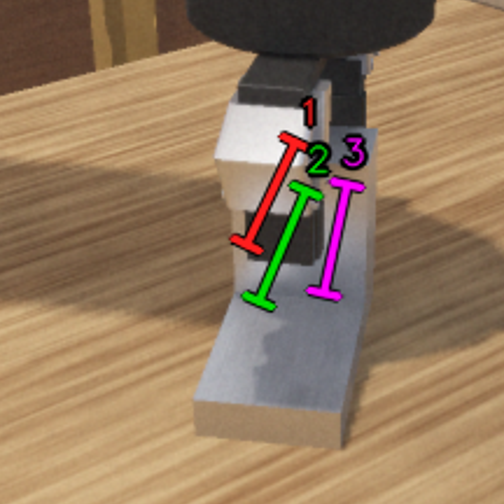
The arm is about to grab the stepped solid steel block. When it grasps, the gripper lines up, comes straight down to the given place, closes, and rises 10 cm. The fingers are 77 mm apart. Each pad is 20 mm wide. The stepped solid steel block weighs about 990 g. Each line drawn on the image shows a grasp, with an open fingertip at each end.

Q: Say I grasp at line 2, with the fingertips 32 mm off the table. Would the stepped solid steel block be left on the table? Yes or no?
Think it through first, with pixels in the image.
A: Open fingertips: [259, 301] and [306, 190]
Way in: clear.
The fingers overlap it by 34 mm from their tips.
Width at the pads: 29 mm
Once gripped, the pads press on it head-on.
Weight: about 990 g
Center of mass: [299, 269], 15 mm horizontally from the middle of where it's gripped
The pads can hold that.
Answer: No
